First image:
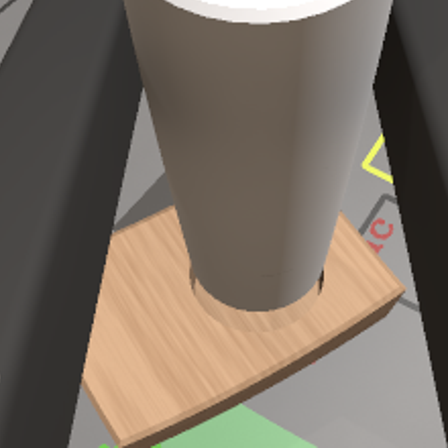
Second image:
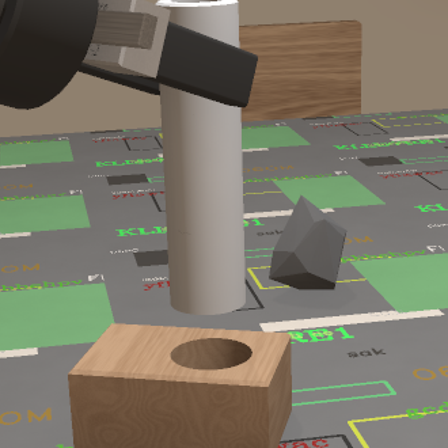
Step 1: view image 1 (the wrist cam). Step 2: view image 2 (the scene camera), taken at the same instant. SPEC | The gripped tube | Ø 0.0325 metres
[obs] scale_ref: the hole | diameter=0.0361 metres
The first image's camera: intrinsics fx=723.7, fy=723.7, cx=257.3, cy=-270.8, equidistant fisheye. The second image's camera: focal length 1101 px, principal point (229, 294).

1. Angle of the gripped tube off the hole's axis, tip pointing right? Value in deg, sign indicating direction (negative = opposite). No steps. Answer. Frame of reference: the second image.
0
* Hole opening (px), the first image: (256, 272)
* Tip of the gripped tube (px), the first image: (257, 251)
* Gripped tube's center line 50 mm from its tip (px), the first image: (257, 176)
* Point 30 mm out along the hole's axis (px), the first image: (256, 241)
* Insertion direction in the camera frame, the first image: [0.00, 0.85, 0.53]
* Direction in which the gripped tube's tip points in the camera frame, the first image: [0.00, 0.85, 0.53]
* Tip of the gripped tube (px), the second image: (208, 301)
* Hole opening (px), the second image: (211, 353)
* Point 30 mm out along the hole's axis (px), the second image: (208, 289)
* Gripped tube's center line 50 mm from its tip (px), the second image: (203, 188)
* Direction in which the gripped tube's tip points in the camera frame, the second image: [0.03, 0.94, 0.34]
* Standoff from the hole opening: 24.5 mm
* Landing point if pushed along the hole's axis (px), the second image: (210, 354)
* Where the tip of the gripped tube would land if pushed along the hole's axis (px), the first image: (257, 275)
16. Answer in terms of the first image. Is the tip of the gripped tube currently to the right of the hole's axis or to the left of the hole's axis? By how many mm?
Right, 0.3 mm
